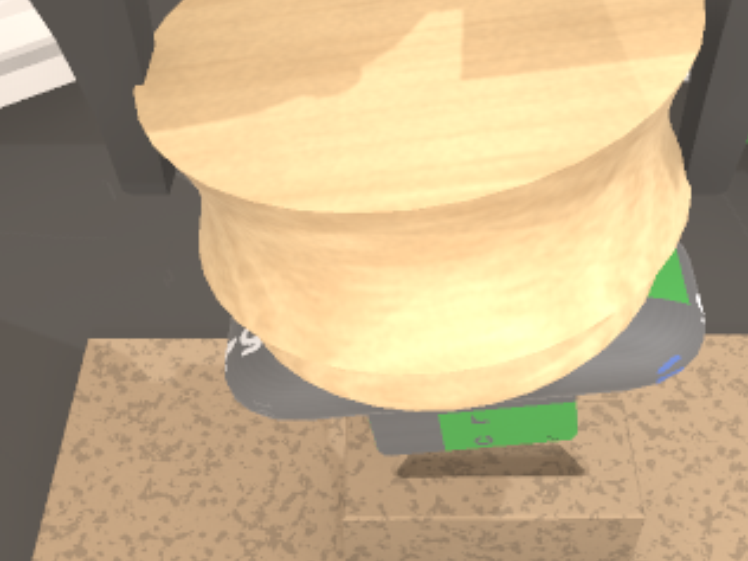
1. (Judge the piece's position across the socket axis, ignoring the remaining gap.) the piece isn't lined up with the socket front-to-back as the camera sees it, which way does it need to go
back, away from the camera
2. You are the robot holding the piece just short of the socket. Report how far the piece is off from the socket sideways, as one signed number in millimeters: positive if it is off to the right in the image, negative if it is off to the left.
-2.0 mm
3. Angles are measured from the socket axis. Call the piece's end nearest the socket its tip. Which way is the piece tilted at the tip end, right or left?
Right
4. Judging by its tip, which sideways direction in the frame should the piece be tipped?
Left
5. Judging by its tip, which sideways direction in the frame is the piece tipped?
Right
